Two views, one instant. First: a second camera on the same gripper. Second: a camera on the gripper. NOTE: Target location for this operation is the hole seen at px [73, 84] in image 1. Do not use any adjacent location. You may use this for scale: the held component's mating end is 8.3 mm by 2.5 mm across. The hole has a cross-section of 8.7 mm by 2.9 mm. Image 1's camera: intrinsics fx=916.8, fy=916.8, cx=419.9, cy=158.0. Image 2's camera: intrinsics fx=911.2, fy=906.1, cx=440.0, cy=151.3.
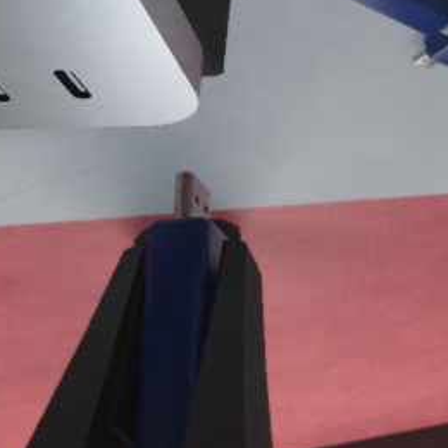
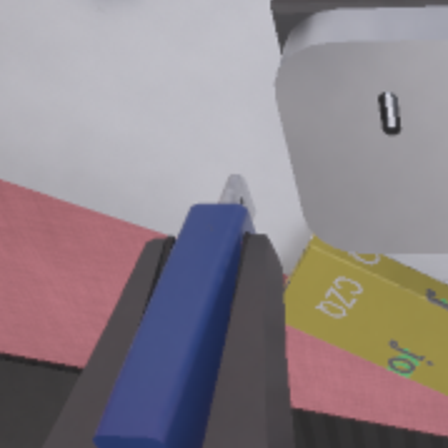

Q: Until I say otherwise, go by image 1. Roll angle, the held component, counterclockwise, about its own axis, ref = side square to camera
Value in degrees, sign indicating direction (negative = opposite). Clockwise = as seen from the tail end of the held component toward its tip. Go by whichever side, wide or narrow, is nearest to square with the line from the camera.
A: 20

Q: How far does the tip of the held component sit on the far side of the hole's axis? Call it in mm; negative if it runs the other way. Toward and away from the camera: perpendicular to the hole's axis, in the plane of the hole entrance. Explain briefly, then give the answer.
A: Image 1: tip at (193, 182), hole at (73, 84)
Image 2: tip at (242, 194), hole at (389, 114)
Let g be the gap along the axis, d the offset away from image 1's camera, and s the offset to the right in image 1
s ≈ 17.4 mm
In image 1 it looks 9.9 mm out along the axis: 0.89 g + 0.45 d - 0.03 s = 9.9
In image 2 it looks 13.5 mm out along the axis: 0.66 g - 0.74 d - 0.16 s = 13.5
Solving: g = 15.7 mm, d = -8.0 mm
=> -8.0
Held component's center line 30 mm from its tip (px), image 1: (183, 413)
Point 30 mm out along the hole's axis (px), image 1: (36, 289)
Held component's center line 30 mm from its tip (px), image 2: (173, 379)
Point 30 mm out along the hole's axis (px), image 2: (370, 270)
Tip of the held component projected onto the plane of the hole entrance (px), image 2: (263, 119)
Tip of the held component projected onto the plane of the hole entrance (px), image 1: (204, 78)
